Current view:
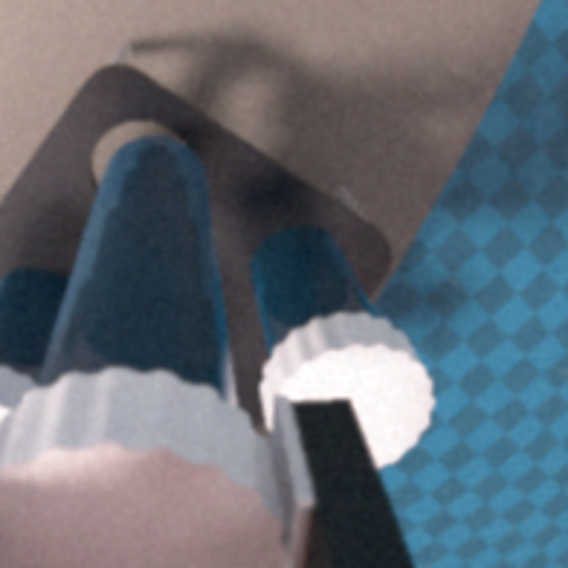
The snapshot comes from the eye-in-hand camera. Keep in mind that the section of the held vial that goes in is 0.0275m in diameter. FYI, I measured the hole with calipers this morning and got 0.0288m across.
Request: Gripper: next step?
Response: Shift the held vial 3.9 mm to the left. Then slide it straight in.
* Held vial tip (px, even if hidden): (154, 184)
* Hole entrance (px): (141, 171)
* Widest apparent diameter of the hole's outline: 104 px
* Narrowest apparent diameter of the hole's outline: 97 px
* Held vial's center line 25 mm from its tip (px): (152, 216)
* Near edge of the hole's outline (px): (147, 121)
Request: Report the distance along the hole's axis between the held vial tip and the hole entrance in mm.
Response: Can't tell exactly at this size: roughly 4 to 27 mm. A closer look would help.
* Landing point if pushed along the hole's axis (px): (155, 172)
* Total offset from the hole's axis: 3.9 mm
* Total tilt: 0°
